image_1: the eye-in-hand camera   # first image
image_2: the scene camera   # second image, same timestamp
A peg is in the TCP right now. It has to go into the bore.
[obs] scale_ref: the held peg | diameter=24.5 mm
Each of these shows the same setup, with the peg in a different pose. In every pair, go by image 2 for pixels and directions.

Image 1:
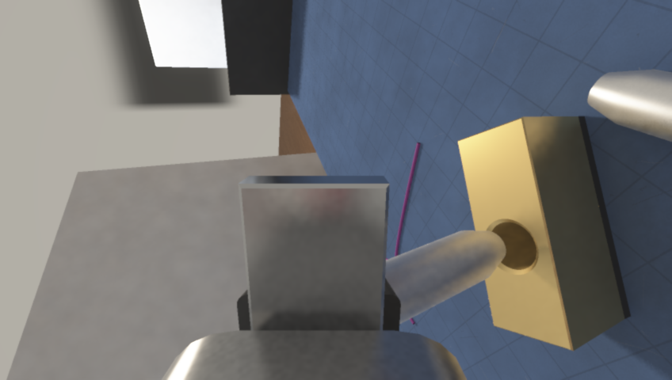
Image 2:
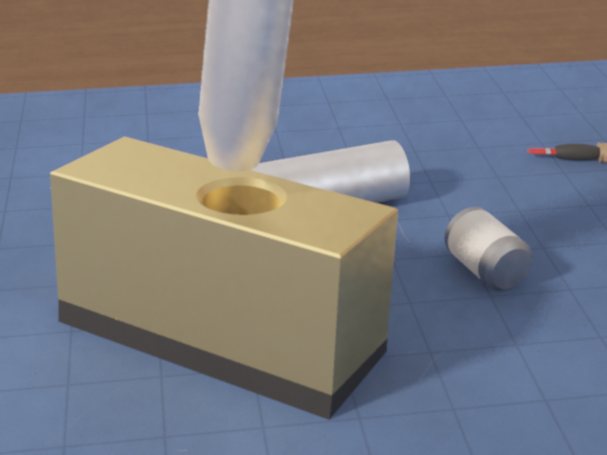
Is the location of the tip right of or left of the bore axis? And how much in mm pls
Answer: 2.7 mm left
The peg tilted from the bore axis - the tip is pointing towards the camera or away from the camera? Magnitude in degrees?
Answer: 3° away
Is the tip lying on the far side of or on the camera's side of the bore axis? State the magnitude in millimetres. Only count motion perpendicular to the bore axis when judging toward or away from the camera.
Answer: 0.4 mm to the far side

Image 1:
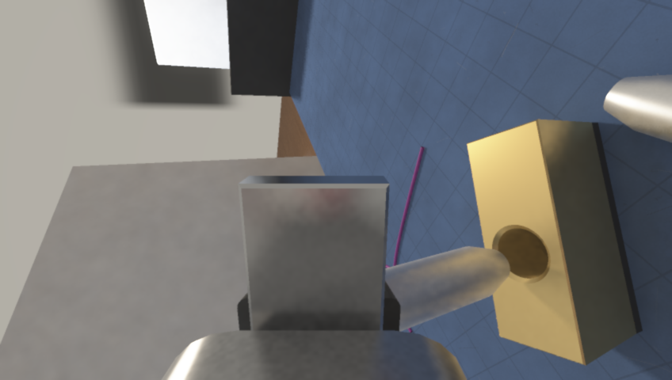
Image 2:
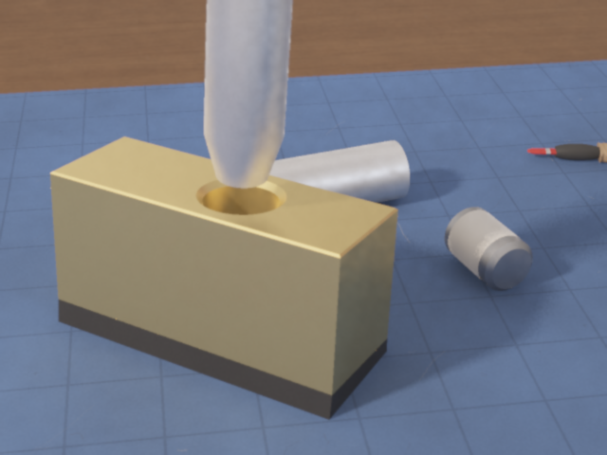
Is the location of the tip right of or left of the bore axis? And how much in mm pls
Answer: 0.1 mm right
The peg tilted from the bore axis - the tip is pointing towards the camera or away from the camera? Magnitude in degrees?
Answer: 2° away
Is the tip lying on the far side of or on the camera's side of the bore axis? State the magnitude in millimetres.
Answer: 8.0 mm to the camera's side

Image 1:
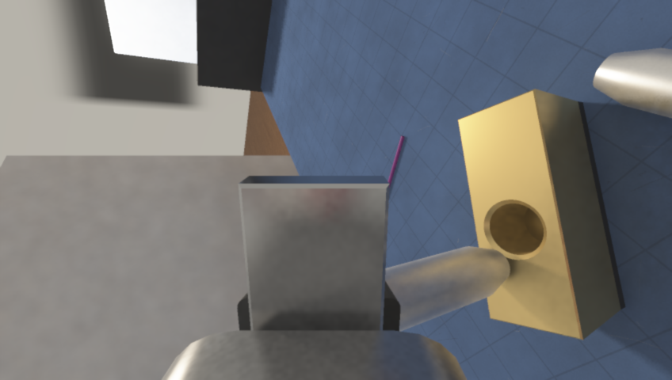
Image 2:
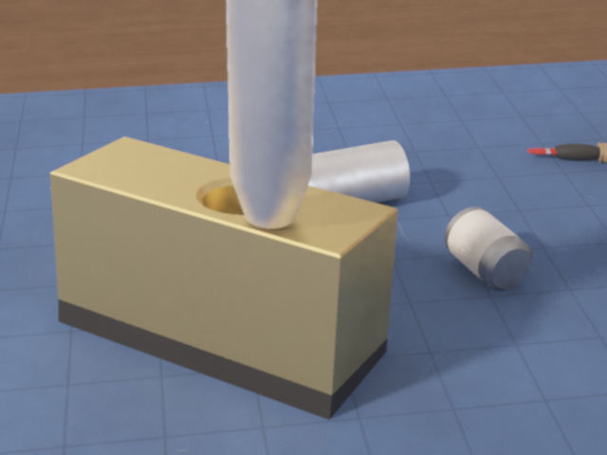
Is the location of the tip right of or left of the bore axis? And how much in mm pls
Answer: 9.3 mm right
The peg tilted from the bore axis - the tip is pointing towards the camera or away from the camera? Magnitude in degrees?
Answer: 8° away
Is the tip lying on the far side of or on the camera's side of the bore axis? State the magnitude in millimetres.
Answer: 17.9 mm to the camera's side

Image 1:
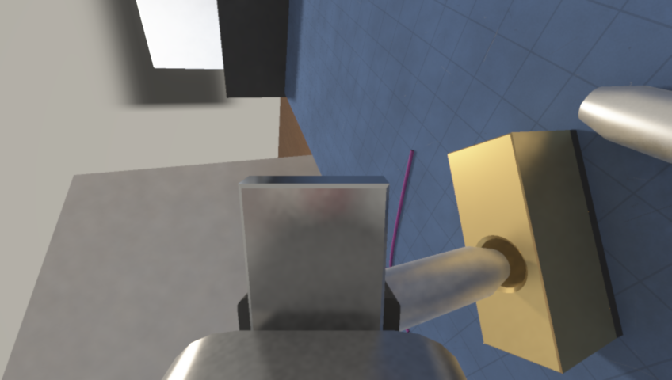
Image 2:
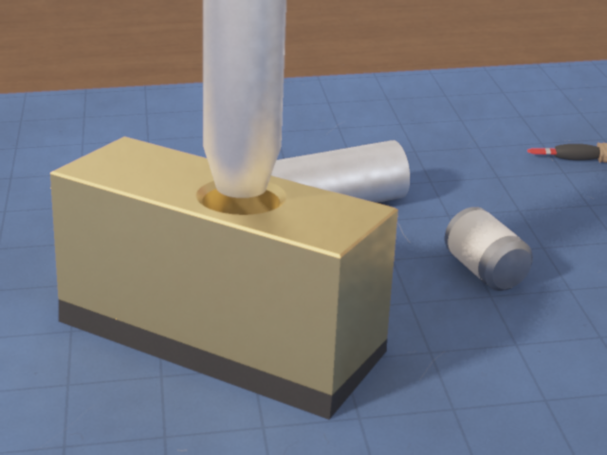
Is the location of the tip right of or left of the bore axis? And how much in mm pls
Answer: 0.0 mm
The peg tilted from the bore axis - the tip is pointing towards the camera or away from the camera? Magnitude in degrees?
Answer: 0°
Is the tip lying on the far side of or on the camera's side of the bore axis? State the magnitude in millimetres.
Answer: 0.0 mm

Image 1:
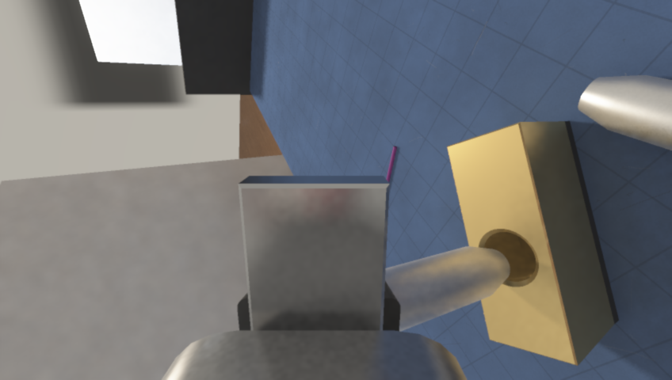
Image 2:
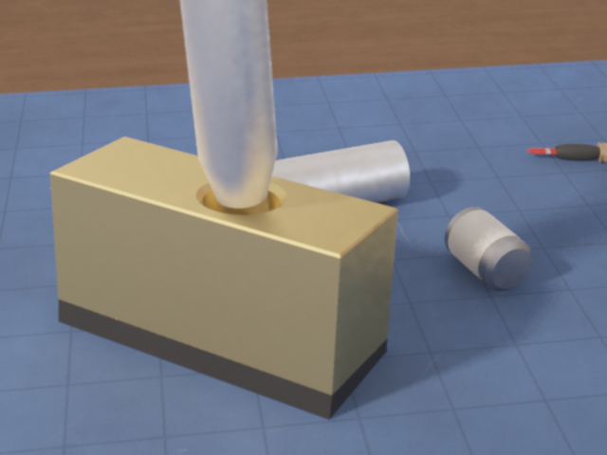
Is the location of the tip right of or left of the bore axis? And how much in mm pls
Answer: 0.2 mm right
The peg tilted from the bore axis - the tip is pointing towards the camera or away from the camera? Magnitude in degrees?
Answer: 5° away
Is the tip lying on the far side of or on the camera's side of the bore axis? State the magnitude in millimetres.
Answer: 5.9 mm to the camera's side
